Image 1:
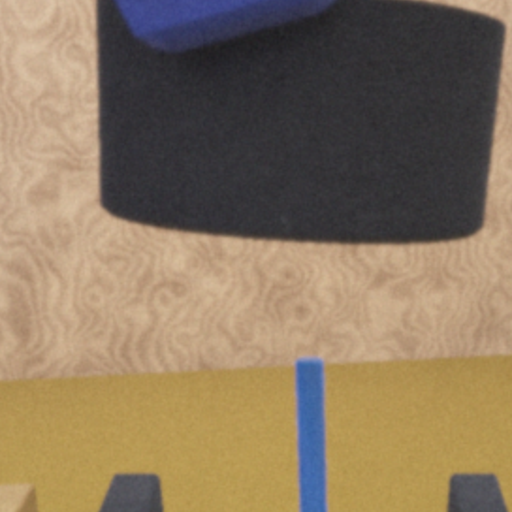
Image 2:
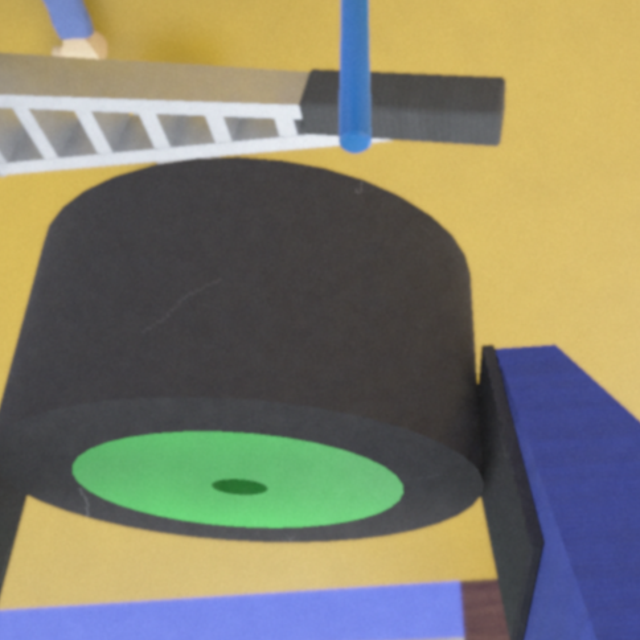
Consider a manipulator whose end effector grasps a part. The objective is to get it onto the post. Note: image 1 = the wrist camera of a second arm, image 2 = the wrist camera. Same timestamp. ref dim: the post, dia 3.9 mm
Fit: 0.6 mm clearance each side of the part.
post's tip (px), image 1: (309, 359)
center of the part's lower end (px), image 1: (293, 217)
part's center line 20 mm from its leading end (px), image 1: (302, 34)
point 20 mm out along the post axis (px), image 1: (305, 208)
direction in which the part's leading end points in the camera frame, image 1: [-0.06, 0.95, 0.29]
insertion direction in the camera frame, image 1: [0.02, 0.97, 0.26]
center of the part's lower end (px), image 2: (259, 279)
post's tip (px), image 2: (355, 144)
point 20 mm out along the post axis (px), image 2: (355, 283)
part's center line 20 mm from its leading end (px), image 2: (241, 468)
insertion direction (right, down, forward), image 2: [0.01, -0.78, 0.62]
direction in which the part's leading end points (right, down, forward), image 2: [0.04, -0.83, 0.55]
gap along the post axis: 19.5 mm
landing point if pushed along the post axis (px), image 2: (270, 145)
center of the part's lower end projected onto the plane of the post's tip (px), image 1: (298, 378)
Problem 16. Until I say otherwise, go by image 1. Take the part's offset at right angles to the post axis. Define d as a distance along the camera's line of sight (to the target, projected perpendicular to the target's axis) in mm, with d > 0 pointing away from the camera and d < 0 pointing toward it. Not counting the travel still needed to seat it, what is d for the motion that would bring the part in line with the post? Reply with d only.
10.0
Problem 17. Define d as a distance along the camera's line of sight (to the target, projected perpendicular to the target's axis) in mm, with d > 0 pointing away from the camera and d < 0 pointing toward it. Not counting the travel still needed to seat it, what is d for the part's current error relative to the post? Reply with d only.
-10.0
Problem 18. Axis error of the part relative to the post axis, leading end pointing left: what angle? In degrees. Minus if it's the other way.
5
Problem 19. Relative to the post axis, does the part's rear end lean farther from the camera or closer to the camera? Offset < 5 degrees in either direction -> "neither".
neither
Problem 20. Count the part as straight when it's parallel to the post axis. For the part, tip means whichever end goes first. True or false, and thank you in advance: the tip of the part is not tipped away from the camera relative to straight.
False
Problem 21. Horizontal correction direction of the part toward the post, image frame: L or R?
R
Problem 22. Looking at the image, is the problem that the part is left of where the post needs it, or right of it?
It's left of it.
